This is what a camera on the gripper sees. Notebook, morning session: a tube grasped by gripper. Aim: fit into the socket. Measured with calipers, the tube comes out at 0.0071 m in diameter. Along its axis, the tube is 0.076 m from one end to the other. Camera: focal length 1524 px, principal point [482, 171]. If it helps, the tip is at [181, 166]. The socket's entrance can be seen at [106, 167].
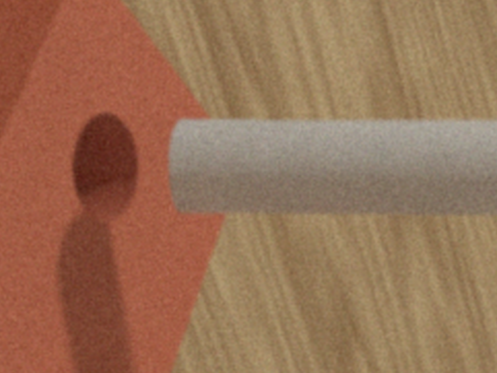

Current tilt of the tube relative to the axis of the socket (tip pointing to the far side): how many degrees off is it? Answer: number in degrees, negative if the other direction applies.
-17
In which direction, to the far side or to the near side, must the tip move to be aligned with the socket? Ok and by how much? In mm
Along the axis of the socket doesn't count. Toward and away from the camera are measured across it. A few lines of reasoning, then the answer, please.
Tip at [181, 166], socket at [106, 167]
Gap along the axis ≈ 8.4 mm
Pushed straight in, it lands at [89, 166]
Its miss has a component of 17.2 px to the near side
Scale that way ≈ 7.65 px/mm
Offset = 17.2 / 7.65 = 2.2 mm
Answer: far side, 2.2 mm
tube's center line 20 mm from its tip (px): [443, 167]
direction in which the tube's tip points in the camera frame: [-1.00, -0.01, 0.08]
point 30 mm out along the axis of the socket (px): [454, 167]
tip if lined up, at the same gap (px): [198, 167]
